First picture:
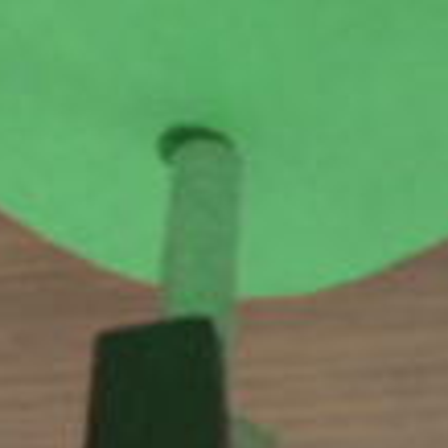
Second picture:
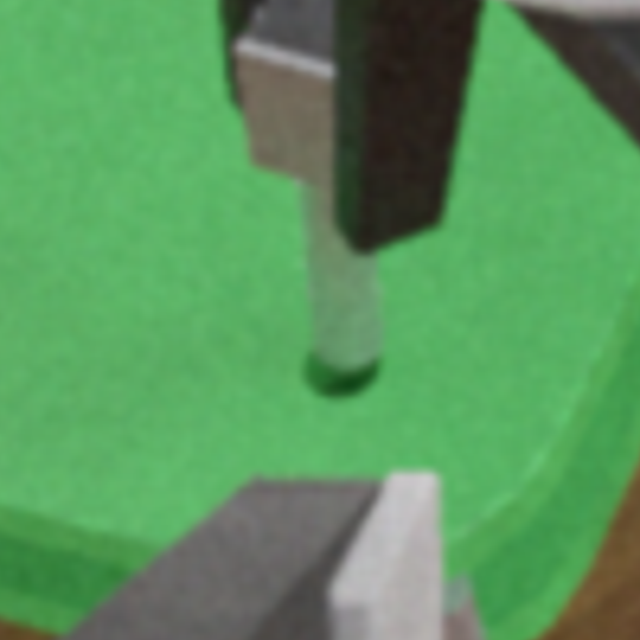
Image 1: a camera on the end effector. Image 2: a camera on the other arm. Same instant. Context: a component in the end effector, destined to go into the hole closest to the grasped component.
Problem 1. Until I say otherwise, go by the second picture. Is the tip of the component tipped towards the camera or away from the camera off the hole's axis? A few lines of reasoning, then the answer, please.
If it were straight, the component would be seen about 38° from end-on
It's seen about 40° from end-on
Its rear end leans 40 - 38 = 2° away from the camera, so its tip points towards the camera
So: Towards

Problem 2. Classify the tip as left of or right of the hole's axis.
Right

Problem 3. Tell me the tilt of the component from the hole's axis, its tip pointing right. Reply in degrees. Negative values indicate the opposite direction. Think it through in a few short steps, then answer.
Tip at [349, 345]
30 mm back along its center line: [323, 88]
If it were straight, that would be at [281, 108]
The difference has a component of 46.3 px right
At about 13.65 px/mm, that's 46.3 / 13.65 = 3.4 mm
Its rear end leans asin(3.4 / 30) = 7° that way, so its tip points left
So: -7

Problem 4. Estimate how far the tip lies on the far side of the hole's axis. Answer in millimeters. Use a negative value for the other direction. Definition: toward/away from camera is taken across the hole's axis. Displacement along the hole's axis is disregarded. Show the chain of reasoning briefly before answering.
The second picture: tip at [349, 345], hole at [342, 367]
The first picture: tip at [208, 159], hole at [196, 152]
Let g be the gap along the axis, d the offset away from the second picture's camera, and s the offset to the right in the second picture
s ≈ 1.1 mm
In the second picture it looks 1.5 mm out along the axis: 0.61 g + 0.8 d = 1.5
In the first picture it looks 0.3 mm out along the axis: 0.79 g - 0.62 d - 0.06 s = 0.3
Solving: g = 1.2 mm, d = 1.0 mm
So: 1.0
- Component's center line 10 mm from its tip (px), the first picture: [199, 264]
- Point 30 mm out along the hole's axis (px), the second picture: [273, 132]
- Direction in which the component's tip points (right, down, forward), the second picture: [-0.08, 0.65, 0.76]
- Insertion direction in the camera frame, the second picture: [0.02, 0.59, 0.80]
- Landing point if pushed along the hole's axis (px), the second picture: [352, 354]
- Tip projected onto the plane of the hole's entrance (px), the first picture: [211, 146]

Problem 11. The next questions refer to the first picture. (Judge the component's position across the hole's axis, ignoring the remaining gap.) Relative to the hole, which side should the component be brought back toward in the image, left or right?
Left

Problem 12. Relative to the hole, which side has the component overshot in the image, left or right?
Right

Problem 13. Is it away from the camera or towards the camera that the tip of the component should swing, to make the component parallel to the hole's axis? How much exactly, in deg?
3° towards
